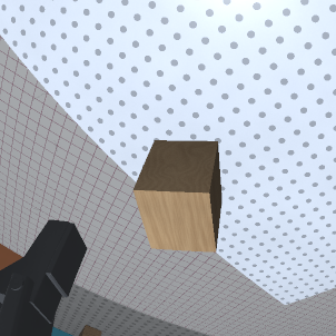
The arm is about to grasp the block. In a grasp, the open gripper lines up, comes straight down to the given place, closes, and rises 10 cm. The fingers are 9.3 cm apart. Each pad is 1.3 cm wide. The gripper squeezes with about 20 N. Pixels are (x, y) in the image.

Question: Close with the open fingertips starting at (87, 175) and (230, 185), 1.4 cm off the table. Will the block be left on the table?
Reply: No
